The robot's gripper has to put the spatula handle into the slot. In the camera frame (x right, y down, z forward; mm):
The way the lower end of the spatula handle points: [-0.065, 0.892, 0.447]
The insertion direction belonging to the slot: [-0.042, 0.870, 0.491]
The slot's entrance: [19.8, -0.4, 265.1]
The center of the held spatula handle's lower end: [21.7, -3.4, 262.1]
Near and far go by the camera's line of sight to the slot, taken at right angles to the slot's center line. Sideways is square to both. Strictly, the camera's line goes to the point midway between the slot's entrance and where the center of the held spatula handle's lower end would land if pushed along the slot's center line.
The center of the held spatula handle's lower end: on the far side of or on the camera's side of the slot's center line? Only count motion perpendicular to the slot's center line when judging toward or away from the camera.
Camera's side

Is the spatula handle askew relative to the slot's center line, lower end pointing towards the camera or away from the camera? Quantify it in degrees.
3° towards

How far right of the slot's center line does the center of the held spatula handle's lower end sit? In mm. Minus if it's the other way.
1.8

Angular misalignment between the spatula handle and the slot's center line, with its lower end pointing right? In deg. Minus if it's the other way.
-1
